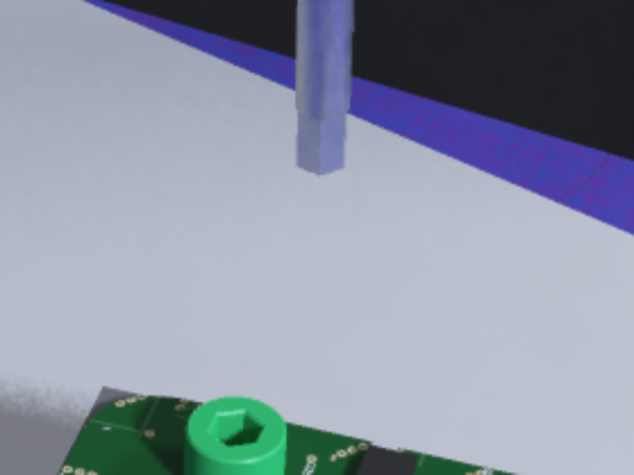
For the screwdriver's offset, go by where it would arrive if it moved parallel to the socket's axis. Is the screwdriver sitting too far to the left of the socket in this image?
No
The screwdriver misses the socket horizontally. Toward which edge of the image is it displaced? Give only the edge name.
right
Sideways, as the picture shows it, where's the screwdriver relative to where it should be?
Too far right
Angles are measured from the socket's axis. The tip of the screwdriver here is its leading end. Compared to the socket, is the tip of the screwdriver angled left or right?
Right.
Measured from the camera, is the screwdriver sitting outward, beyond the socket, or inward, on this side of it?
Outward
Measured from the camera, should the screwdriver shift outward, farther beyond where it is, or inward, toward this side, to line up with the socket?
Inward
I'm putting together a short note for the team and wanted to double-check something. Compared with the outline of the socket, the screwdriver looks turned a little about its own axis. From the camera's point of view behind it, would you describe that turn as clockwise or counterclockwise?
Counterclockwise
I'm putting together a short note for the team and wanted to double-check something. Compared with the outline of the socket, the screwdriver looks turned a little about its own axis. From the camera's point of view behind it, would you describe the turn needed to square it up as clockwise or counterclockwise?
Clockwise
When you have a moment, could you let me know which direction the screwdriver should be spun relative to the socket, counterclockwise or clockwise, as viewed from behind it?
Clockwise
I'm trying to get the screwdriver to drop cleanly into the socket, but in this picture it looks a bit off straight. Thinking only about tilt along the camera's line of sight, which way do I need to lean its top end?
Toward the camera
